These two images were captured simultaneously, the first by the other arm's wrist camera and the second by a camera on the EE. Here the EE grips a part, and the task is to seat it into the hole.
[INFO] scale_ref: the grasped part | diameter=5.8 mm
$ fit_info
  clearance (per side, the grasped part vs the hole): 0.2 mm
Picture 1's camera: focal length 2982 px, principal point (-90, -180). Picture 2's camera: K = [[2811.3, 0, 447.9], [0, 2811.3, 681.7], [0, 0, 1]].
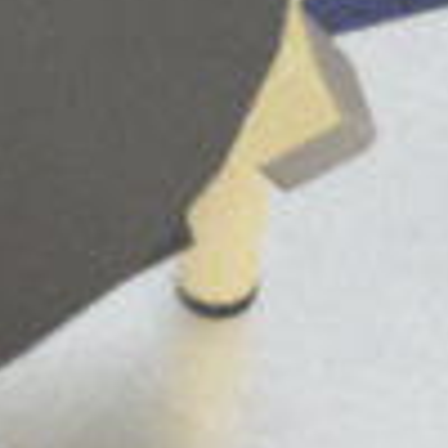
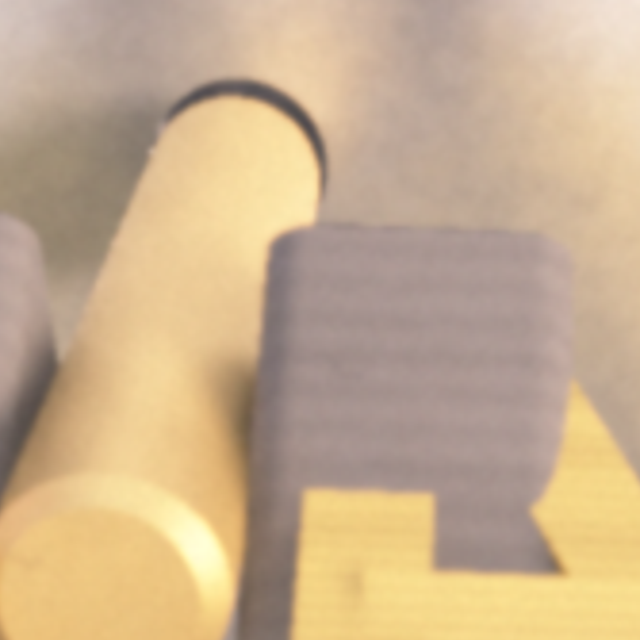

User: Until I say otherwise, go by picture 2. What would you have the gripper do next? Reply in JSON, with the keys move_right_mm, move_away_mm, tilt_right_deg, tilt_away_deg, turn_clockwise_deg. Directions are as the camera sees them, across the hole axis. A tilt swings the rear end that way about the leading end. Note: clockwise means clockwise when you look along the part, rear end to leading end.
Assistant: {"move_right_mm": 0.0, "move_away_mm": -0.2, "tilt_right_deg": 0, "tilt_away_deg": 0, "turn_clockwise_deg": 0}
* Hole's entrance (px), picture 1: (215, 284)
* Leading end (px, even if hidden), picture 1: (214, 274)
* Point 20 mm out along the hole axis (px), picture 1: (240, 101)
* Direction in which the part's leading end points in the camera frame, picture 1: [-0.01, 0.72, 0.70]
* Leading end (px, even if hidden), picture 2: (235, 177)
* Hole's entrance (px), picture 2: (239, 165)
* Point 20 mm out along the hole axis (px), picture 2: (184, 349)
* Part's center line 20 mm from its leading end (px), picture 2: (176, 363)
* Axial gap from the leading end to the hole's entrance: 1.1 mm
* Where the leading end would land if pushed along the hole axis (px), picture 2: (237, 169)
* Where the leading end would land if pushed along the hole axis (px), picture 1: (213, 283)
